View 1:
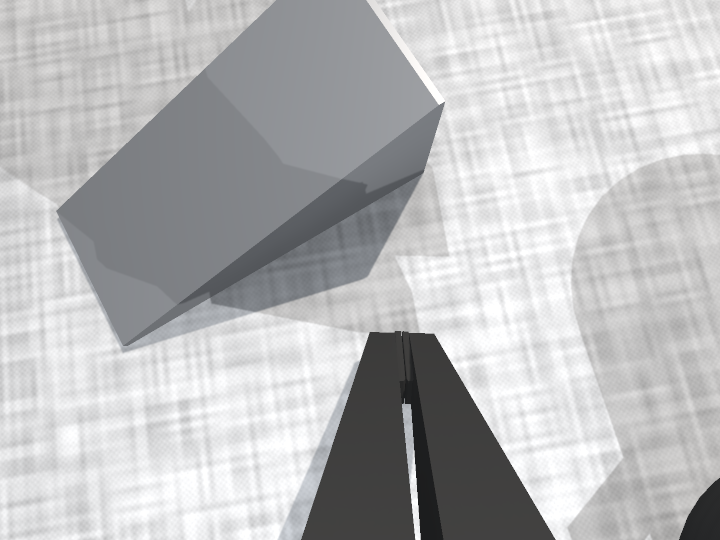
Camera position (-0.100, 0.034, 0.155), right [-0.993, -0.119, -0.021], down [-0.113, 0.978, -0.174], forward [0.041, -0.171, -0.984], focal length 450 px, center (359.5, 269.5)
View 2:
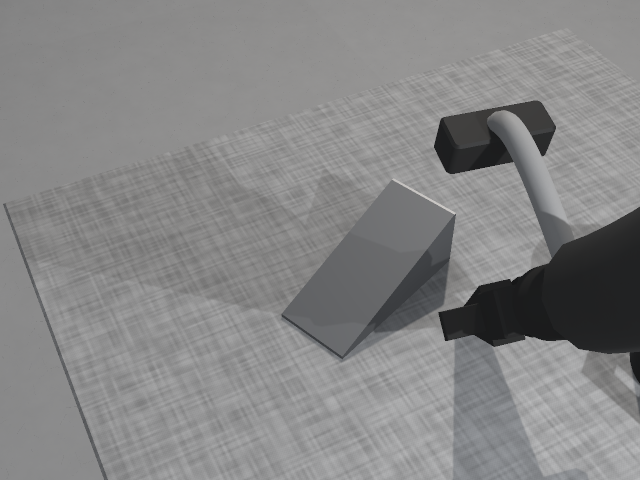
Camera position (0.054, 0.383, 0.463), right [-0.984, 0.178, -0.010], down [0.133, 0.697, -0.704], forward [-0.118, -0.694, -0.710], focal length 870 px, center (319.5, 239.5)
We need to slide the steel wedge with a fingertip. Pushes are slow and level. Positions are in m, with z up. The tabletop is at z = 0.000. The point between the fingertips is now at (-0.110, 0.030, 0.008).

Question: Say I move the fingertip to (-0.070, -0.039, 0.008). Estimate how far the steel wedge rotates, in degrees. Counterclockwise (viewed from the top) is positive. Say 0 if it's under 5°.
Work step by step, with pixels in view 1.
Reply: The push goes from (400, 342) to (307, 130).
In view 1, it goes mostly up.
The center of mass is at (275, 149). Projected to the push's height, it's at (280, 159).
The push's line passes right of the center of mass.
Pushing up, right of the center of mass, turns it counterclockwise.
Answer: 18

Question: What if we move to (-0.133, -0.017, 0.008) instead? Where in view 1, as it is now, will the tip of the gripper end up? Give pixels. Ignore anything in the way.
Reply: (482, 209)
